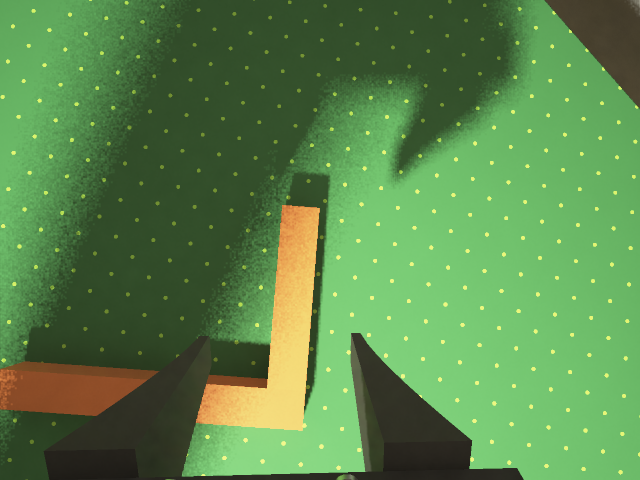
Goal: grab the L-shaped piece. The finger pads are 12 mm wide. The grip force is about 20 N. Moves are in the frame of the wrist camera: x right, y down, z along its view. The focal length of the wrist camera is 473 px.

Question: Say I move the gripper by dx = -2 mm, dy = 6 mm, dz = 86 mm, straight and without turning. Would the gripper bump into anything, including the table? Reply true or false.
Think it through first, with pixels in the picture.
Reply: Path of the gripper's tip: [280, 348] to [290, 323]
Height above the table: 81 mm to -5 mm
After 80 mm, a finger hits the table at [337, 331].
Answer: true

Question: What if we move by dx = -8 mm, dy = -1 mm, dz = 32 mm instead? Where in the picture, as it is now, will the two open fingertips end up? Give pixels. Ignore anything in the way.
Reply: [209, 329] and [327, 327]

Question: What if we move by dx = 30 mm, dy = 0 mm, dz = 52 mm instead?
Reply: [300, 324] and [407, 322]

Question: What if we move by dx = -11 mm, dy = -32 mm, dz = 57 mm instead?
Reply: [215, 255] and [320, 253]

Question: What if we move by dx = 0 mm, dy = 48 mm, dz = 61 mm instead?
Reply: [238, 420] and [342, 417]

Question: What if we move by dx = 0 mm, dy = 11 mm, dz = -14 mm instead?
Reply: [200, 394] and [353, 391]

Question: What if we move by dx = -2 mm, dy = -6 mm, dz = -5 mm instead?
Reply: [202, 335] and [347, 333]
